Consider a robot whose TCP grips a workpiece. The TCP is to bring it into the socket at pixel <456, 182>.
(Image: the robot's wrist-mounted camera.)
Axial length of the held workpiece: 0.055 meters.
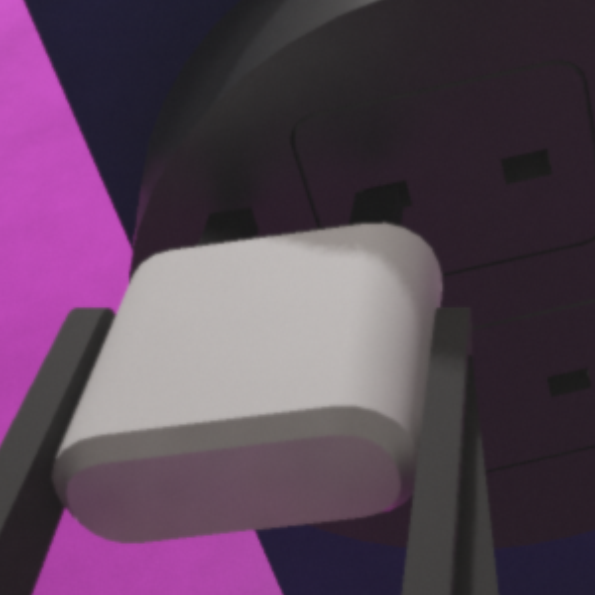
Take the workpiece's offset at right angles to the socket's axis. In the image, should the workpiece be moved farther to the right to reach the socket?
Yes
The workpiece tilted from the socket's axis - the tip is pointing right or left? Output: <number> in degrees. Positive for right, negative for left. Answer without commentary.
10
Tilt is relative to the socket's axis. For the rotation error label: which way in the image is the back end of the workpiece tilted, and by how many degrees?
Left, 10°
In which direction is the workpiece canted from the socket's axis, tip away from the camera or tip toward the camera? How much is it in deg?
Away, 3°
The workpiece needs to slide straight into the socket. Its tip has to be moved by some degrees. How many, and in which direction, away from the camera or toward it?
3 degrees, toward the camera.
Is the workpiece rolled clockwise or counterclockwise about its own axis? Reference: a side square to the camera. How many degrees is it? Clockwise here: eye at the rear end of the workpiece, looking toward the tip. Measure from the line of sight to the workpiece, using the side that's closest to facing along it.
Counterclockwise, 27°
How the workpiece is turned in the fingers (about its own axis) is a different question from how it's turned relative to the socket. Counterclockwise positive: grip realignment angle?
-10°
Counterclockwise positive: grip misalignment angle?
+10°
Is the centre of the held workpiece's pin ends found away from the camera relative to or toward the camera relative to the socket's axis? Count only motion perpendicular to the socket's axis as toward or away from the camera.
Toward
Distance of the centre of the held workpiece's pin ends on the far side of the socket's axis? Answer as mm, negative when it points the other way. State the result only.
-1
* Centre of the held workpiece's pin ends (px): [307, 209]
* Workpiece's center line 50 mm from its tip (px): [241, 460]
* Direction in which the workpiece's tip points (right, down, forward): [0.00, -0.53, 0.85]
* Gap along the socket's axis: 4 mm
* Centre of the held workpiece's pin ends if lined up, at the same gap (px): [459, 198]
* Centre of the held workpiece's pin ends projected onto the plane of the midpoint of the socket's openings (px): [306, 192]
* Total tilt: 10°
